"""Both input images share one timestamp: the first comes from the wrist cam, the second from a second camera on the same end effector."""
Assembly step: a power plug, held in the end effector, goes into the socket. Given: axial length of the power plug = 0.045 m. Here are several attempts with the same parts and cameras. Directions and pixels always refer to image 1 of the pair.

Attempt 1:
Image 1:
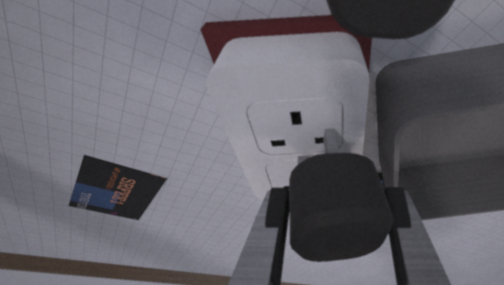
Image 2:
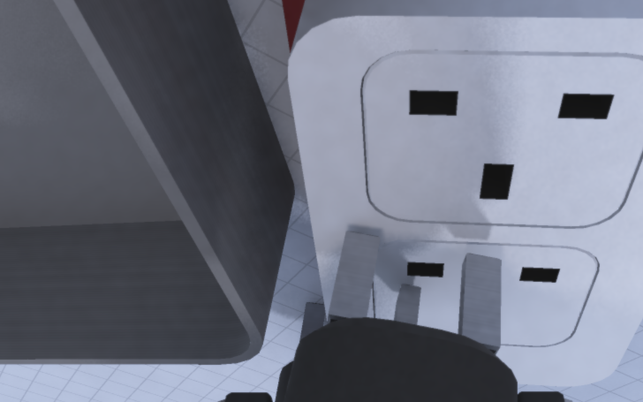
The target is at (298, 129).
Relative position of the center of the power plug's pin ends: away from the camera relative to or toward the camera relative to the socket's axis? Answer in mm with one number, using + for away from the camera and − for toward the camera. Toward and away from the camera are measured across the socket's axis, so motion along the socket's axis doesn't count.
9.6
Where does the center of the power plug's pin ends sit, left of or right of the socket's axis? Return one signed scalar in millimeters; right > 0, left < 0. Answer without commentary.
13.8
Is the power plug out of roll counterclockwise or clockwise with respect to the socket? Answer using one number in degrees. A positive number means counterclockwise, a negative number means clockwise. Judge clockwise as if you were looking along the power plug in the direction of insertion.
-8

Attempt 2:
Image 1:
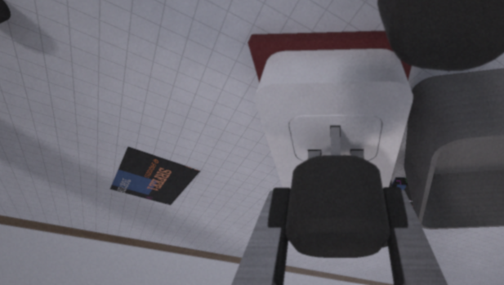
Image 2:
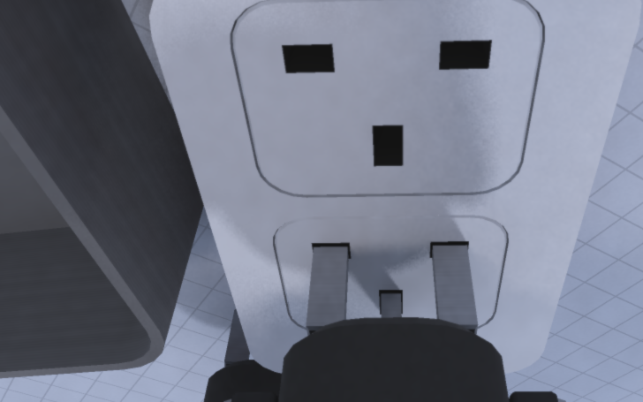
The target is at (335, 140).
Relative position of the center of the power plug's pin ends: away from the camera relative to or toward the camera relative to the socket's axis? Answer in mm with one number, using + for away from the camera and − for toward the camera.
0.0
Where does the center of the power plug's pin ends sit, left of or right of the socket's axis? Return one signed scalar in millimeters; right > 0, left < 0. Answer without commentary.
0.0
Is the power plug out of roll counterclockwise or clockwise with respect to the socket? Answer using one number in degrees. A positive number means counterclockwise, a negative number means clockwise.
0
